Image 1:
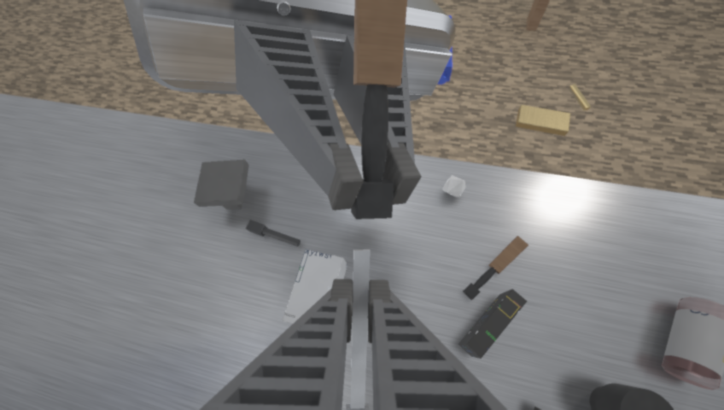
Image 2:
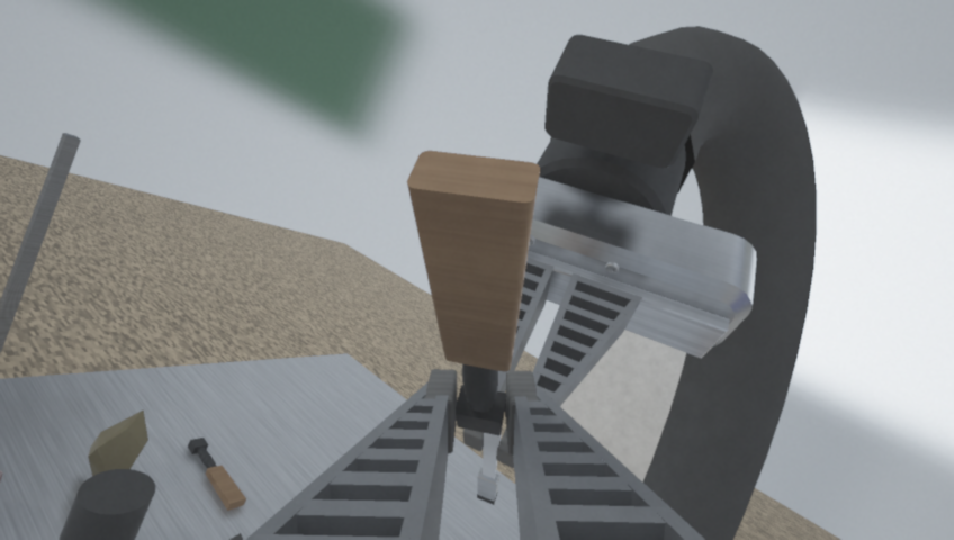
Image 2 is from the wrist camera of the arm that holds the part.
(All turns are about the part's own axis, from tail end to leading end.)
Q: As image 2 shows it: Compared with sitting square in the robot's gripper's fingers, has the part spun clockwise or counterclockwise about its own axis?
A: clockwise
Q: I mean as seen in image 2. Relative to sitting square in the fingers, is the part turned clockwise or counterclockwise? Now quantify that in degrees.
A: 11° clockwise
